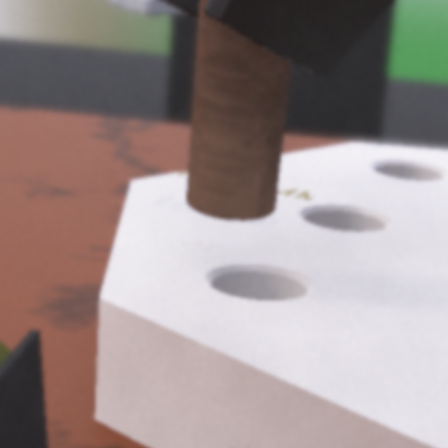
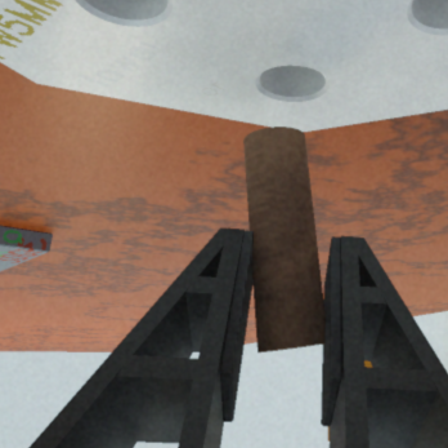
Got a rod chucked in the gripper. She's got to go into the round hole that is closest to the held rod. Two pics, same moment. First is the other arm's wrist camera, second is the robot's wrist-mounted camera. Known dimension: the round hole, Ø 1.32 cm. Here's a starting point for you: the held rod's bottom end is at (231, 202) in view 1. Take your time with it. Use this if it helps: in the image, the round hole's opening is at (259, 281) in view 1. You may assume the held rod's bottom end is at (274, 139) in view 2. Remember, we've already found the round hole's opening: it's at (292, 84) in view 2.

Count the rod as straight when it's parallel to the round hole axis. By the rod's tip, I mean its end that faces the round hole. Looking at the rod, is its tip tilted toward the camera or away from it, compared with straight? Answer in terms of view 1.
away

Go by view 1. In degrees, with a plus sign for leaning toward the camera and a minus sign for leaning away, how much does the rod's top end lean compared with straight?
+7°

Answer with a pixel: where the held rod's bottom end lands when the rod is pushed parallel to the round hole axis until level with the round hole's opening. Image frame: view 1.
(225, 275)

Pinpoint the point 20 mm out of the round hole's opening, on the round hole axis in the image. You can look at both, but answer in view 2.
(290, 180)

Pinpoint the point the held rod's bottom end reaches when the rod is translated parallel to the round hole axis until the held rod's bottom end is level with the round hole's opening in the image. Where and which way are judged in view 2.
(276, 93)

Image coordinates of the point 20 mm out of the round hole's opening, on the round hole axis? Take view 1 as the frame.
(271, 137)

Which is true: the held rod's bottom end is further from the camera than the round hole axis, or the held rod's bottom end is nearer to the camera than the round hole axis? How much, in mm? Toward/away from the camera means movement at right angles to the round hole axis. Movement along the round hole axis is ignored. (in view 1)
Further, 2 mm
